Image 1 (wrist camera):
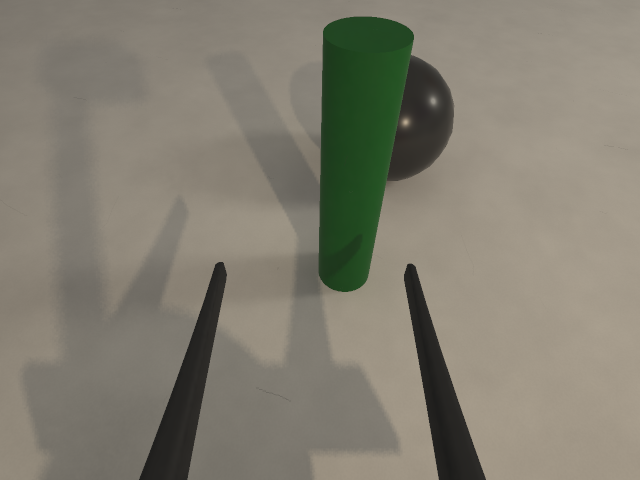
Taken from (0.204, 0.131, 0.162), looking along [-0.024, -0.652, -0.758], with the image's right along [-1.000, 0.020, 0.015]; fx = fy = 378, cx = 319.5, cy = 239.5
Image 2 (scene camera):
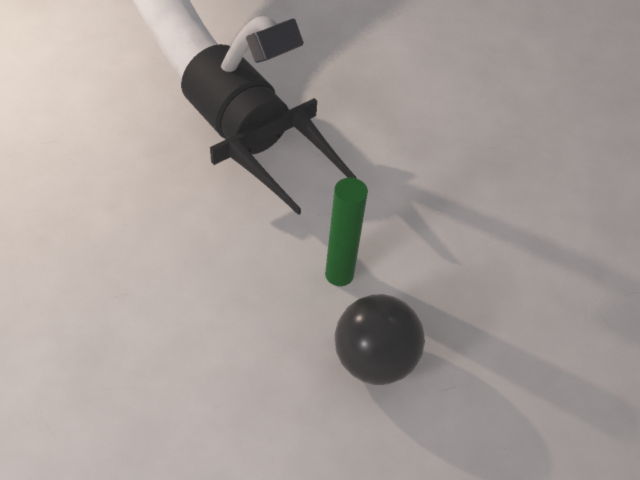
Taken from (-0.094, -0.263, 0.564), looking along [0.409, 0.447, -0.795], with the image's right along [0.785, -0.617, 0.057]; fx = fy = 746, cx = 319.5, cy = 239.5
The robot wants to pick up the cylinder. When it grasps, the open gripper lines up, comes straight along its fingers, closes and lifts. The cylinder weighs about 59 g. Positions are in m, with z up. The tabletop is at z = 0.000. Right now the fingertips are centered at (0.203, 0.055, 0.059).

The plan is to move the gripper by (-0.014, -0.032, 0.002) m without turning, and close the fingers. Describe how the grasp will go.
A finger catches its edge, and pushes it aside.

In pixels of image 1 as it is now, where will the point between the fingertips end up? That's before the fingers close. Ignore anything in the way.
(351, 199)

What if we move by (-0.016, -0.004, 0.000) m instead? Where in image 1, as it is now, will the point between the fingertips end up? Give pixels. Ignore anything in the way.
(362, 259)

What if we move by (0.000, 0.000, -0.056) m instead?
(314, 342)

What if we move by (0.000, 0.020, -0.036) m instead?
(315, 370)
